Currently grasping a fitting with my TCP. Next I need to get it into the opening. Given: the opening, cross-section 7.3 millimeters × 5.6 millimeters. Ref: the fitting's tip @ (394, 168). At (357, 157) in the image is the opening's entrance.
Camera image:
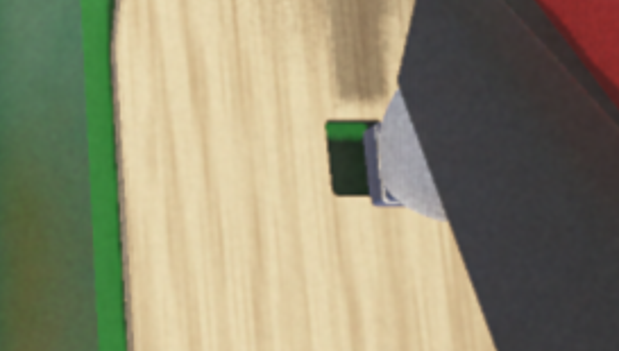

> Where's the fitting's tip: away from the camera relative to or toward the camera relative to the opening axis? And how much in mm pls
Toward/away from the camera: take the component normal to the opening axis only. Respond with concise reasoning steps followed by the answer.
Leading end at (394, 168), opening at (357, 157)
Gap along the axis ≈ 9.3 mm
Pushed straight in, it lands at (359, 180)
Its miss has a component of 7.7 px toward the camera
Scale that way ≈ 10.39 px/mm
Offset = 7.7 / 10.39 = 0.7 mm
So: toward, 0.7 mm
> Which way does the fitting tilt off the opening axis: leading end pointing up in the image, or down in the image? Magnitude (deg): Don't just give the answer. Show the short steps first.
Leading end at (394, 168)
10 mm back along its center line: (432, 153)
If it were straight, that would be at (438, 154)
The difference has a component of 2.7 px up in the image
At about 12.98 px/mm, that's 2.7 / 12.98 = 0.2 mm
Its tail end leans asin(0.2 / 10) = 1° that way, so its leading end points down in the image
So: down, 1 degree
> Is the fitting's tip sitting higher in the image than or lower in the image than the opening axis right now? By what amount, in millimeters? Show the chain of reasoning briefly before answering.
Leading end at (394, 168), opening at (357, 157)
Gap along the axis ≈ 9.3 mm
Pushed straight in, it lands at (359, 180)
Its miss has a component of 21.7 px down in the image
Scale that way ≈ 11.24 px/mm
Offset = 21.7 / 11.24 = 1.9 mm
So: lower, 1.9 mm
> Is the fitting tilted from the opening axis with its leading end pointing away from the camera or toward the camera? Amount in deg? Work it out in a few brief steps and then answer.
If it were straight, the fitting would be seen about 21° from end-on
It's seen about 19° from end-on
Its tail end leans 21 - 19 = 2° toward the camera, so its leading end points away from the camera
So: away, 2 degrees
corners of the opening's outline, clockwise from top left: (323, 118), (382, 118), (391, 197), (331, 197)
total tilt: 3 degrees
